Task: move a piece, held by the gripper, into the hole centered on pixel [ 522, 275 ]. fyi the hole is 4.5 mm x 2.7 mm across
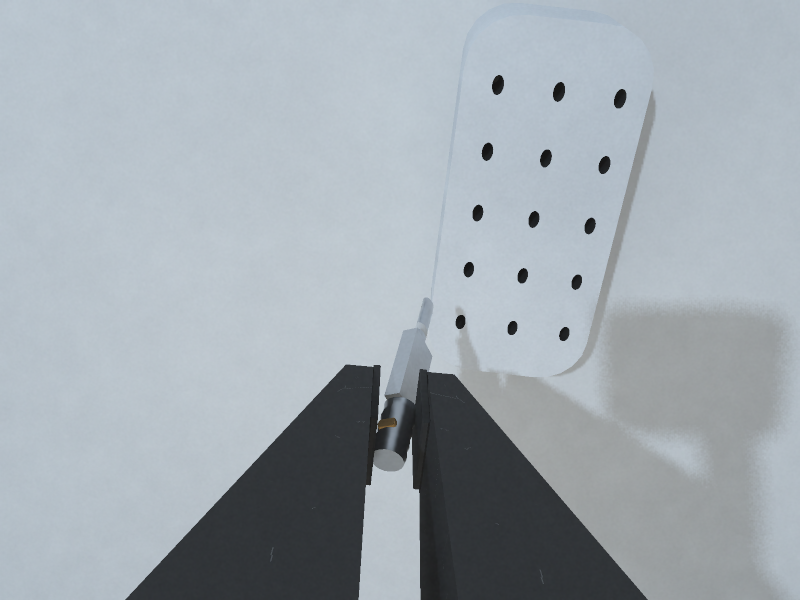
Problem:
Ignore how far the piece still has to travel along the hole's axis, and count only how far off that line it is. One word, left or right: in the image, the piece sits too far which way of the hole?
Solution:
left
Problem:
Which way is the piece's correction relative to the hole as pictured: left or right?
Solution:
Right
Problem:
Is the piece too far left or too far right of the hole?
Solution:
left
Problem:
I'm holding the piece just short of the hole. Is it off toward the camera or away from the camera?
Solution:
It's off toward the camera.
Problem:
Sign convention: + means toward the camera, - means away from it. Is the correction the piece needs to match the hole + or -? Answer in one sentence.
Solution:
The correction is -.
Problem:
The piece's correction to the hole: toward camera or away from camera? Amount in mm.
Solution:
Away from camera, 7.6 mm.
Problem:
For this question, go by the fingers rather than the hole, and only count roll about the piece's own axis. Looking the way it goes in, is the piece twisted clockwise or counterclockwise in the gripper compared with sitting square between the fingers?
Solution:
It's twisted counterclockwise in the gripper.
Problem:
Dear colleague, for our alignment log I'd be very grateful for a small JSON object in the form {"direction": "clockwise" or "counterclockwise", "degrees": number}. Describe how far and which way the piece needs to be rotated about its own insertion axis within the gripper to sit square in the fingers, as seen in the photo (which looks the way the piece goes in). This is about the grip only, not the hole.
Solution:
{"direction": "clockwise", "degrees": 30}
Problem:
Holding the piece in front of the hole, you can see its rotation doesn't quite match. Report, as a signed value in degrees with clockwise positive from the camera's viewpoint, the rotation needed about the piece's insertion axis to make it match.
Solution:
+28 degrees
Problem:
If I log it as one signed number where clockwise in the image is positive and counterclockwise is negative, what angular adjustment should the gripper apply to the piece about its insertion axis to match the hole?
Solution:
28°
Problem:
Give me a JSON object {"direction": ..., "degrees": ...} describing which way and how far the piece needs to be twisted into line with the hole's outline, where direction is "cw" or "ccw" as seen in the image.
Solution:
{"direction": "cw", "degrees": 28}
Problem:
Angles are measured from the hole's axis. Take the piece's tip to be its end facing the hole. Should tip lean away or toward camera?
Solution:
away
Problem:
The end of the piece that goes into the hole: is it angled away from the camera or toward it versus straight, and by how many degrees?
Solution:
Toward the camera, 10°
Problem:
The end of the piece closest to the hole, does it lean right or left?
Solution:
It leans right.
